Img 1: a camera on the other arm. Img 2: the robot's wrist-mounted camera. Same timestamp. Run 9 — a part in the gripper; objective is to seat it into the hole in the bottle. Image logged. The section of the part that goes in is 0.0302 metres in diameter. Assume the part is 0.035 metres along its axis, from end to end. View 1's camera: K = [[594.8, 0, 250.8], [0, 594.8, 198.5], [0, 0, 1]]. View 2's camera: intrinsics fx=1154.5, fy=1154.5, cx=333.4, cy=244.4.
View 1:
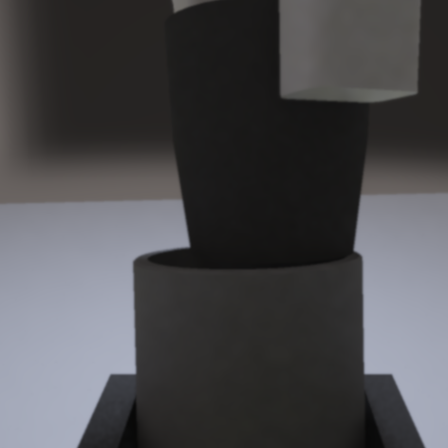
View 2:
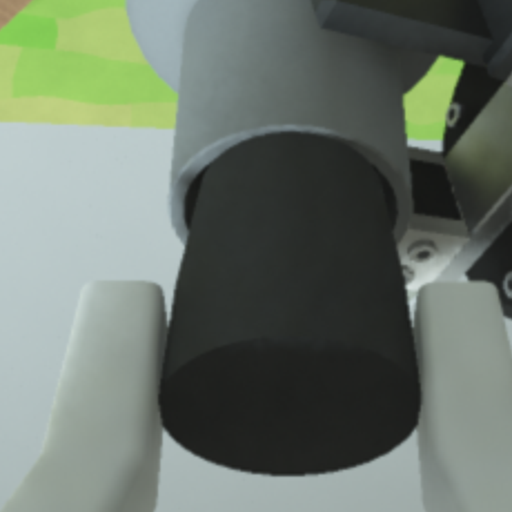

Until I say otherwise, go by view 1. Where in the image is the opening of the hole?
x=247, y=254

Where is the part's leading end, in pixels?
x=272, y=252

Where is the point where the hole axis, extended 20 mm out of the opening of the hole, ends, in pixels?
x=245, y=125

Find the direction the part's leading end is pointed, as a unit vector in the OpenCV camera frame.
[0.02, 1.00, 0.03]

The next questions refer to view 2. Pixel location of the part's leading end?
x=291, y=195

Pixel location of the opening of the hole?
x=290, y=214

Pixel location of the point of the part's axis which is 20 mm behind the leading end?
x=290, y=310

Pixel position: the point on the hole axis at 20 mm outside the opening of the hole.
x=290, y=328

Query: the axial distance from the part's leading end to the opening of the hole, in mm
0.2 mm

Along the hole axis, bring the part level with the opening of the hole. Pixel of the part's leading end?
x=291, y=195

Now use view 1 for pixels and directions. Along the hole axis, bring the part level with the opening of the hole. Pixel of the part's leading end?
x=272, y=253

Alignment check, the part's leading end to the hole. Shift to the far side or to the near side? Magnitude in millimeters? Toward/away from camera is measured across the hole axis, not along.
Near side, 1.7 mm

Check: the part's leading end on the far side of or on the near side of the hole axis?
Far side

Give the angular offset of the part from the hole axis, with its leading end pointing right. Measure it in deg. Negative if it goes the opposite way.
0

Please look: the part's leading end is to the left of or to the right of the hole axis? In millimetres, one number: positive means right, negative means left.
3.8

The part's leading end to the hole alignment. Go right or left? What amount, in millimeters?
Left, 3.8 mm
